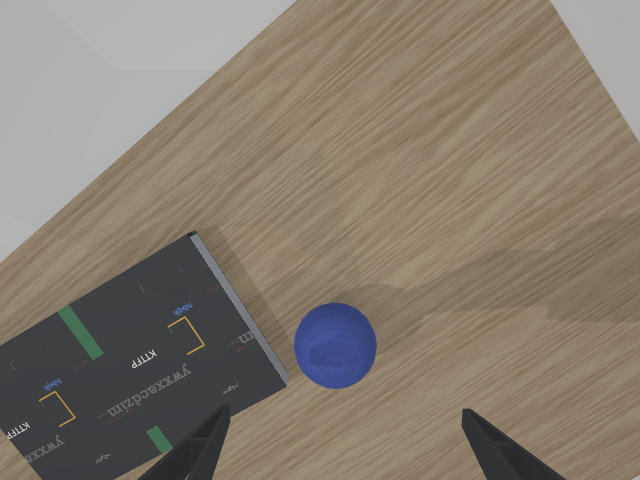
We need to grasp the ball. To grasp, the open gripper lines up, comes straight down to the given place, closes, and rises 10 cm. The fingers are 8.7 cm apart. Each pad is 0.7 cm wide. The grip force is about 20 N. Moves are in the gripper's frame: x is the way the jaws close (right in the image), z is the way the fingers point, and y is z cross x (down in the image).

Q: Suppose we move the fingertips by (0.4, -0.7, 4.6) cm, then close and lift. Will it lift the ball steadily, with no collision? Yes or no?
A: Yes
